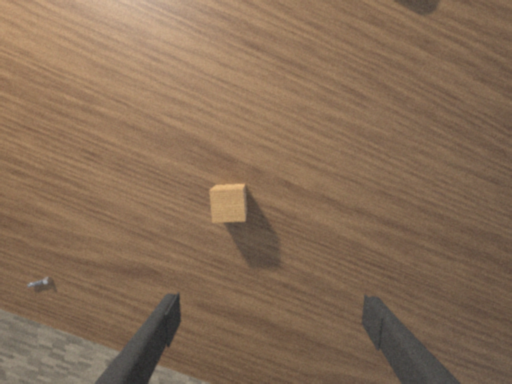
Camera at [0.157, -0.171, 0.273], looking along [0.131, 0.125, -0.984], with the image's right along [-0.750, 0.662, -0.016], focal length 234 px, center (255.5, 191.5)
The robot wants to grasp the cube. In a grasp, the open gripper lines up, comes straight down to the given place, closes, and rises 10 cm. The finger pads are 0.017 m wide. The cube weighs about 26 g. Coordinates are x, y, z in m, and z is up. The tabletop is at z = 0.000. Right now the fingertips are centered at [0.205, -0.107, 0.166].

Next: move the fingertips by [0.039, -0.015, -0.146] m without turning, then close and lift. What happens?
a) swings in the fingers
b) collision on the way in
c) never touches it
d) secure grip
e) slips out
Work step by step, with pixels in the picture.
Open fingertips: [189, 233] and [271, 233]
Their height above the table: 0.020 m
Way in: clear.
Between the pads: nothing. They close 0.009 m to the side of it.
Answer: c
